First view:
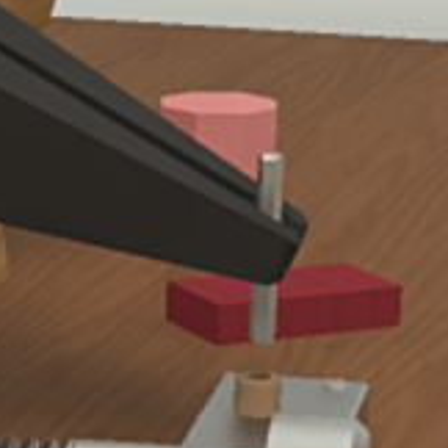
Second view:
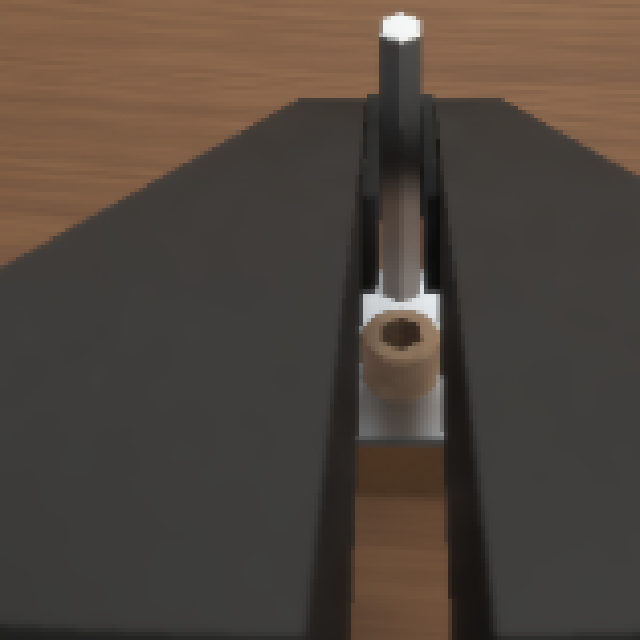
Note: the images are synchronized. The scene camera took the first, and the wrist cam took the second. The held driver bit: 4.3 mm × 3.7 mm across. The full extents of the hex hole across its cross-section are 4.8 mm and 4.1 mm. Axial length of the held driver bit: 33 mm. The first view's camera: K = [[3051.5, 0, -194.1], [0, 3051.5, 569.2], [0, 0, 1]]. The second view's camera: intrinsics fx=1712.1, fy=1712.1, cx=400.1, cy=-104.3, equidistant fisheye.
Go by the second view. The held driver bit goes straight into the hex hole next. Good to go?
Yes. It's lined up and straight, so slide it straight in.
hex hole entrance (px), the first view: x=258, y=376
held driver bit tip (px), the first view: x=261, y=341
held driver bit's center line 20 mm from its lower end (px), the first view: x=267, y=227
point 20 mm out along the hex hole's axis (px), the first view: x=264, y=263
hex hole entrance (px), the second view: x=400, y=333
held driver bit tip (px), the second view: x=400, y=289
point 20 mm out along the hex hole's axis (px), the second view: x=400, y=186
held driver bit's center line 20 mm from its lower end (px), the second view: x=400, y=135
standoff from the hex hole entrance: 6.2 mm
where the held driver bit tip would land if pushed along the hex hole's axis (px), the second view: x=400, y=332
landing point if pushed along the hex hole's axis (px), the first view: x=259, y=376
